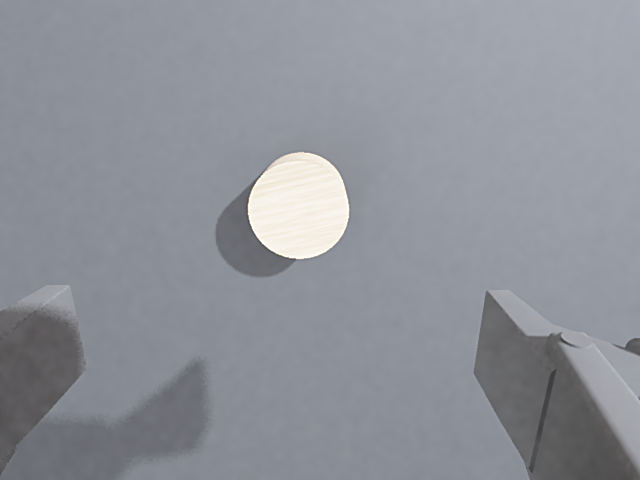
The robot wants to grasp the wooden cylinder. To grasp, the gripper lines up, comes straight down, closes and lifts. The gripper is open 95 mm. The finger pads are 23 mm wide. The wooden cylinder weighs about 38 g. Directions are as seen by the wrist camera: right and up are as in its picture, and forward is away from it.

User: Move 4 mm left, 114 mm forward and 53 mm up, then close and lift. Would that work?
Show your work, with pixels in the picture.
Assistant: Open fingertips: (201, 178) and (386, 180)
Their height above the table: 21 mm
Way in: clear.
The fingers overlap it by 12 mm from their tips.
Width at the pads: 48 mm
Once gripped, the pads press on it about 10° from head-on.
Weight: about 38 g
Center of mass: (300, 203), 14 mm horizontally from the middle of where it's gripped
The pads can hold that.
Answer: Yes
